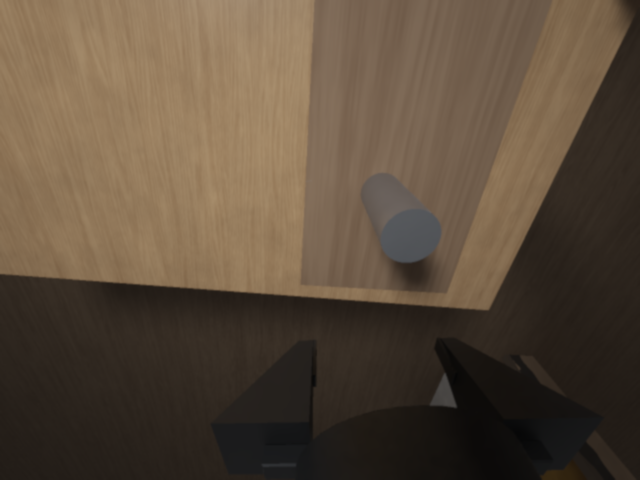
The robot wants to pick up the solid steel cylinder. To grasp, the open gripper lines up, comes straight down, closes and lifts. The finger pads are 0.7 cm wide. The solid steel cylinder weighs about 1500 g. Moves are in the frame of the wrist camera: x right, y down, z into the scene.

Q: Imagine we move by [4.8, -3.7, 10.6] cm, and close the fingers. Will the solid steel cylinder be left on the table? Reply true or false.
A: true

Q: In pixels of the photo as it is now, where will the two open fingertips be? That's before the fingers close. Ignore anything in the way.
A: [373, 253] and [438, 251]

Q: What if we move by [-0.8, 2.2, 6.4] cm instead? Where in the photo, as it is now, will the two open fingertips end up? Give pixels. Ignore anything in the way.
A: [306, 340] and [384, 339]

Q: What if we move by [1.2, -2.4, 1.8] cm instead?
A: [339, 287] and [442, 285]

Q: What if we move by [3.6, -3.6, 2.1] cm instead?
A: [382, 262] and [483, 260]

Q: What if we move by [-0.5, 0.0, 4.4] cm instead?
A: [309, 317] and [396, 315]

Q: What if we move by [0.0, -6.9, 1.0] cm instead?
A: [316, 199] and [426, 196]

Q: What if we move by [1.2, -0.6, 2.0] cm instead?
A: [339, 318] and [441, 316]

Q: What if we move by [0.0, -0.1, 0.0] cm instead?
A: [316, 342] and [435, 340]
